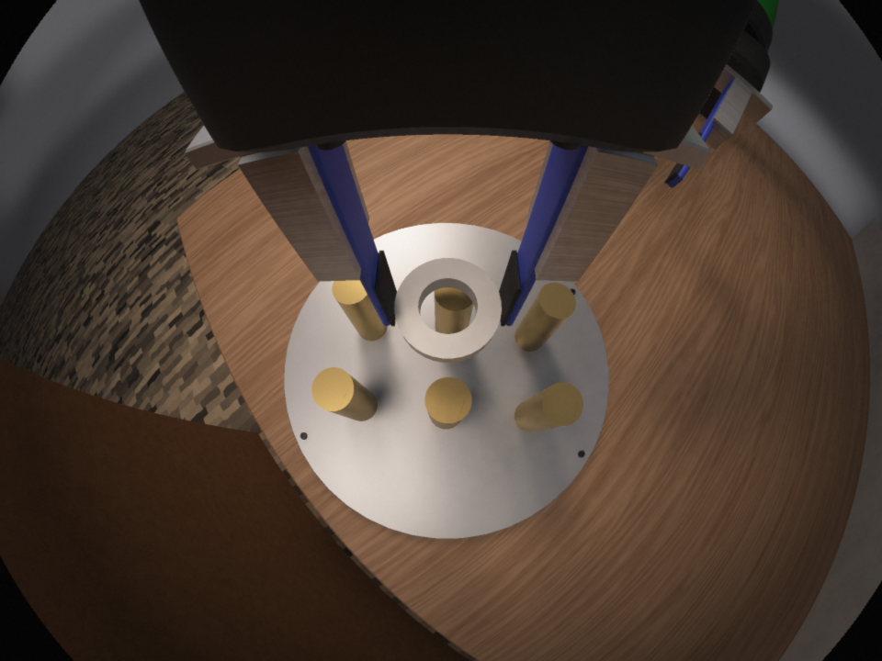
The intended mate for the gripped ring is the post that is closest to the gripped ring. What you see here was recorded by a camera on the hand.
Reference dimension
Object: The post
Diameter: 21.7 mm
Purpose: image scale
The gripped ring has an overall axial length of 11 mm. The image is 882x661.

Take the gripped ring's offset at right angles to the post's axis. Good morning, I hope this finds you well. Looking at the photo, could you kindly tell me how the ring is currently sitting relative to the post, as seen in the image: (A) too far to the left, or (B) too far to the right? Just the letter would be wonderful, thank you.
A
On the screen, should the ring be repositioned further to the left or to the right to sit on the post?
It should be repositioned further to the right.
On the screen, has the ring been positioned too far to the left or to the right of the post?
It has been positioned too far to the left.
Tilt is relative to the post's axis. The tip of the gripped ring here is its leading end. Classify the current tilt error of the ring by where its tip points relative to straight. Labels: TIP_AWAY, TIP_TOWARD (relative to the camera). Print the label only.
TIP_AWAY
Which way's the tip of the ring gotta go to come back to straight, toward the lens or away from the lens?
Toward
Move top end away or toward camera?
away
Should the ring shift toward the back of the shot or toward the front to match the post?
Toward the back
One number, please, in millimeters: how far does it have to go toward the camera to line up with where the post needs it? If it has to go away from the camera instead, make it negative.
-15.0 mm
